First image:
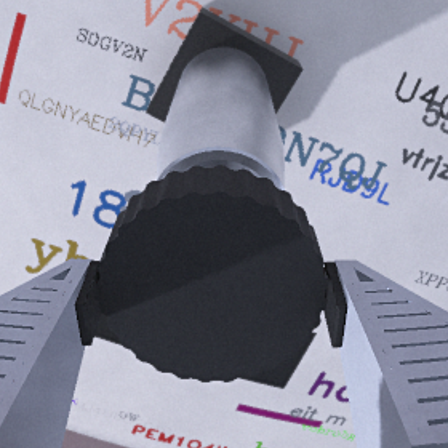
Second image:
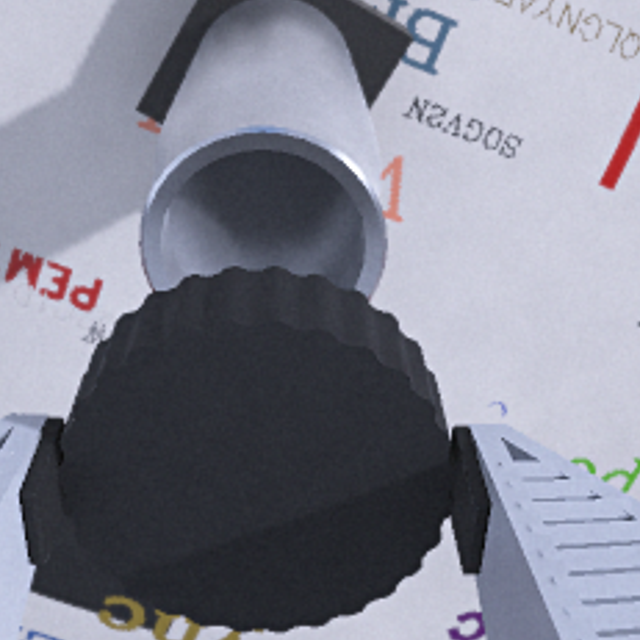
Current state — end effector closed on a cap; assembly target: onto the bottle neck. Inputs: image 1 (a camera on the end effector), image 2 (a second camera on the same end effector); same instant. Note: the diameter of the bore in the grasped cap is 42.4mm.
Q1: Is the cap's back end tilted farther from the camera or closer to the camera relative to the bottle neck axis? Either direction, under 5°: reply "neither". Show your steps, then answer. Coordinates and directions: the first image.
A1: Leading end at (213, 263)
10 mm back along its center line: (212, 288)
If it were straight, that would be at (211, 289)
The difference has a component of 1.1 px closer to the camera
At about 3.89 px/mm, that's 1.1 / 3.89 = 0.3 mm
Its back end leans asin(0.3 / 10) = 2° that way, so its leading end points farther from the camera
Final answer: neither
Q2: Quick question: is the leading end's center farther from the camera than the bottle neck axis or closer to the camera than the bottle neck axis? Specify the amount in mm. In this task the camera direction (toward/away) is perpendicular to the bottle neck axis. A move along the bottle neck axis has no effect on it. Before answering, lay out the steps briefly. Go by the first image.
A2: The first image: leading end at (213, 263), bottle neck at (218, 212)
The second image: leading end at (259, 431), bottle neck at (262, 248)
Let g be the gap along the axis, d the offset away from the first image's camera, and s the offset to the right in the first image
s ≈ -0.9 mm
In the first image it looks 11.5 mm out along the axis: 0.46 g + 0.89 d + 0.01 s = 11.5
In the second image it looks 23.6 mm out along the axis: 0.38 g - 0.93 d = 23.6
Solving: g = 41.4 mm, d = -8.5 mm
Final answer: 8.5 mm closer
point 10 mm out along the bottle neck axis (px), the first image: (218, 229)
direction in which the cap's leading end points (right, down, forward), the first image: [-0.01, -0.31, 0.95]
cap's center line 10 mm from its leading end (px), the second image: (256, 477)
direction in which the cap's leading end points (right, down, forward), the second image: [0.01, -0.36, 0.93]
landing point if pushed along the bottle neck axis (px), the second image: (265, 296)
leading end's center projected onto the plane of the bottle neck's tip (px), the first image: (216, 186)
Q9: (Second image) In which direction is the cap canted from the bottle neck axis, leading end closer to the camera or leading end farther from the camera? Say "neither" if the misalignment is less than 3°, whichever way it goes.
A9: neither
